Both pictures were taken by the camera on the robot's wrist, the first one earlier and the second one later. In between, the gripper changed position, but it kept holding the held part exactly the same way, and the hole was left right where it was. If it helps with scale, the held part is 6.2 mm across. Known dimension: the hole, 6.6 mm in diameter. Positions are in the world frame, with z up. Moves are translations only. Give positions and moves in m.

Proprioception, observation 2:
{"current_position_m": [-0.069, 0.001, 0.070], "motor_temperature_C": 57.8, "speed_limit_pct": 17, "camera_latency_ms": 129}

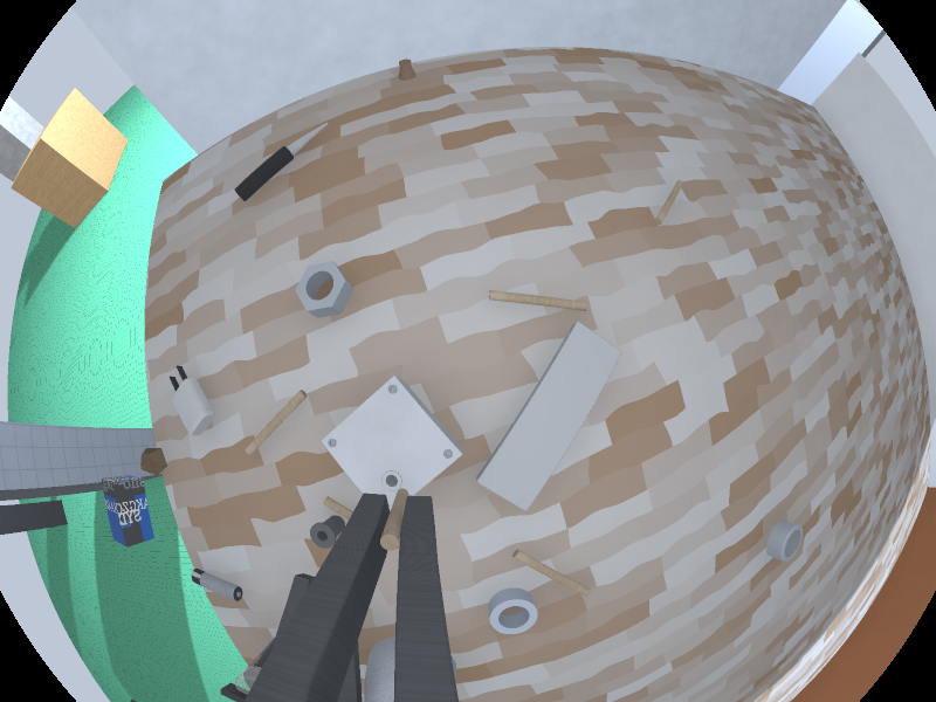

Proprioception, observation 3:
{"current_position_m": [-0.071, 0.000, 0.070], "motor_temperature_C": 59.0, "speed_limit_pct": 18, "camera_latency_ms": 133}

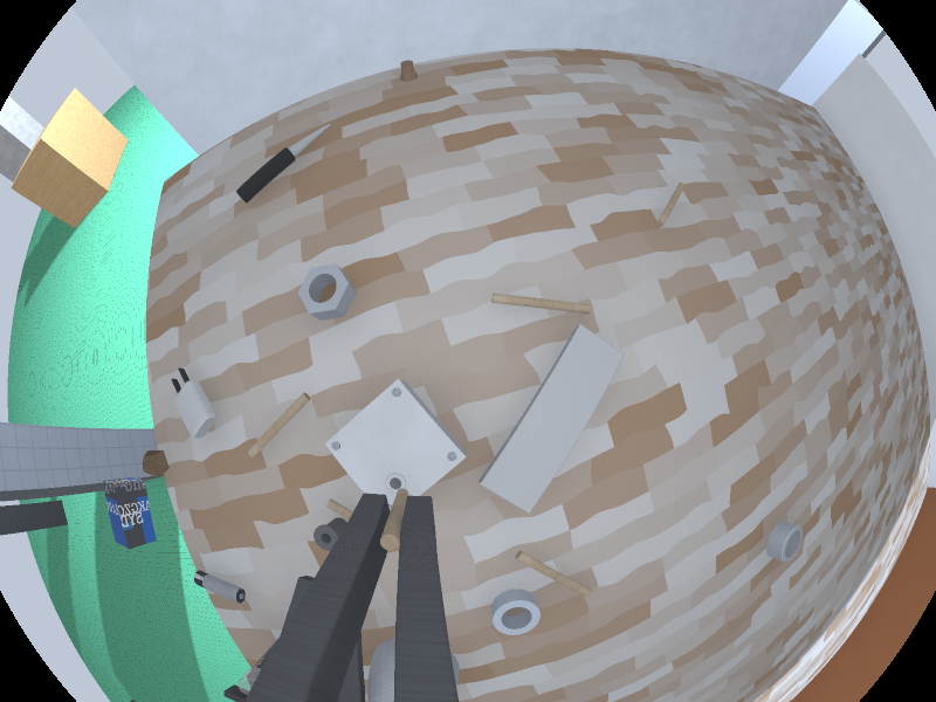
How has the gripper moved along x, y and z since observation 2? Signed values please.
[-0.002, -0.001, 0.000]

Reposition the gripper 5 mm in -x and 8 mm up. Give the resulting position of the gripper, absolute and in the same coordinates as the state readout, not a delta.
[-0.076, 0.000, 0.078]
